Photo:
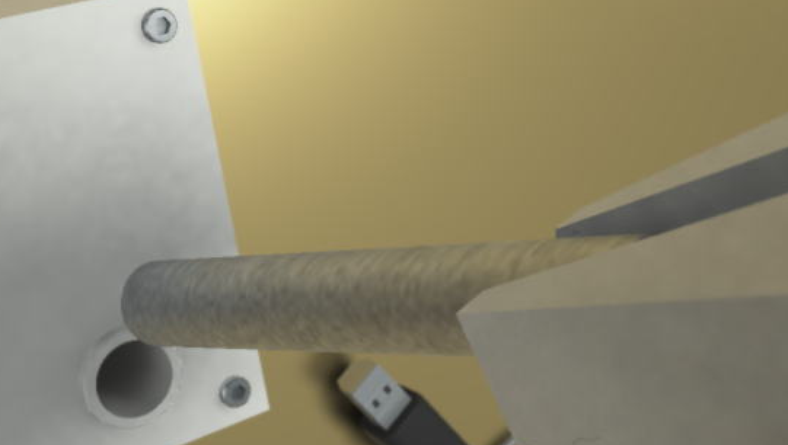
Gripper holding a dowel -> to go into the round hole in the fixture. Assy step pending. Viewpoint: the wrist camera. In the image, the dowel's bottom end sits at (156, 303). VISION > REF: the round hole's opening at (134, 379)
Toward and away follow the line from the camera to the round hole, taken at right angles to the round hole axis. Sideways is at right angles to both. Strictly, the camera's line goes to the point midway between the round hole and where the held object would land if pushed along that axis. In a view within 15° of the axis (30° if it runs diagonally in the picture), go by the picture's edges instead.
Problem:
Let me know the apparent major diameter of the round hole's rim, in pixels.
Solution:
83 px
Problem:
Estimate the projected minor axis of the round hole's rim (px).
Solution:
72 px
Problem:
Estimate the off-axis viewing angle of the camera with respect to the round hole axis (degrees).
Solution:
28 degrees
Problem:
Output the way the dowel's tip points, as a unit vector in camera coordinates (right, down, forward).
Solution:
[-0.68, 0.03, 0.73]
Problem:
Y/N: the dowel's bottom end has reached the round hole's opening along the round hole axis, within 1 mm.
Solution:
no
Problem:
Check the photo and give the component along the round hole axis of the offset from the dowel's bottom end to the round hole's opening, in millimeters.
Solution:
14.1 mm
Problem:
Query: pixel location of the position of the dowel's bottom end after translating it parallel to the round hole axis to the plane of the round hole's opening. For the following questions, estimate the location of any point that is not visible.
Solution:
(117, 283)
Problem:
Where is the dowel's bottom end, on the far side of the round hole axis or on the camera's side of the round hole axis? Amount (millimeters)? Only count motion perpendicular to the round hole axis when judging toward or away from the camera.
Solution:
camera's side, 10.8 mm
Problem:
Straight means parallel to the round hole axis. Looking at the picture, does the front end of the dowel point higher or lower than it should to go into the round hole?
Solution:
lower
